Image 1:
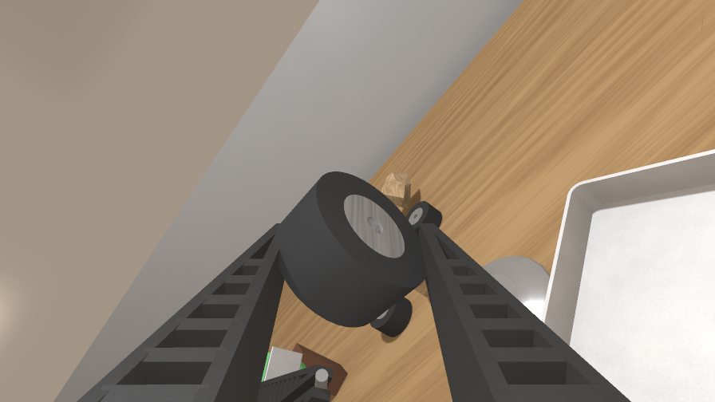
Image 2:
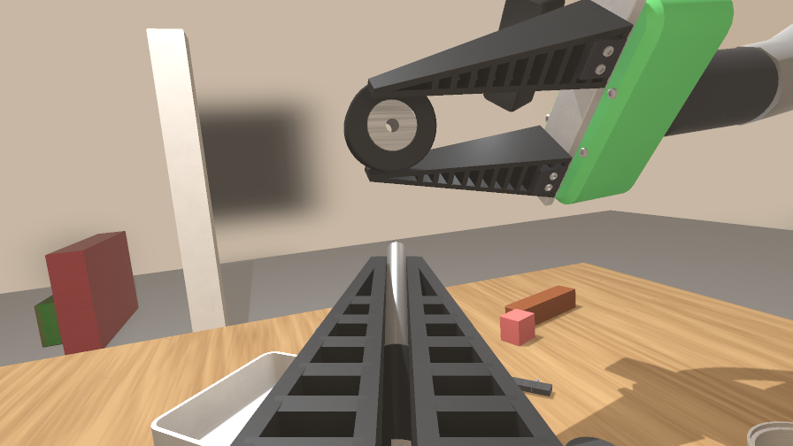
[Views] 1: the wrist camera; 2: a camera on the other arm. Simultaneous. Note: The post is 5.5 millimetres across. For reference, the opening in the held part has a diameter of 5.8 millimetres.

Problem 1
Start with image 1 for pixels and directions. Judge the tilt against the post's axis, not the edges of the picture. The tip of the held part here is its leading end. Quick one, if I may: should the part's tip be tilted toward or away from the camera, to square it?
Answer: Away

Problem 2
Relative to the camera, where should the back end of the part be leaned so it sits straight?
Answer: Toward the camera

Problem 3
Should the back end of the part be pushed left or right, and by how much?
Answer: Left, 33.1°

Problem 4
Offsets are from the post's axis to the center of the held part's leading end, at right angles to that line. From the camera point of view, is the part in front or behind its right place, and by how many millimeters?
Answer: Behind, 1.8 mm

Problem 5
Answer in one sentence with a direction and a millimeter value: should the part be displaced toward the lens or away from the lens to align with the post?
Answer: It should be displaced 1.8 mm toward the lens.

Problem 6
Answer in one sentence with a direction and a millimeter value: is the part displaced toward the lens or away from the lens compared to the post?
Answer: It is displaced 1.8 mm away from the lens.
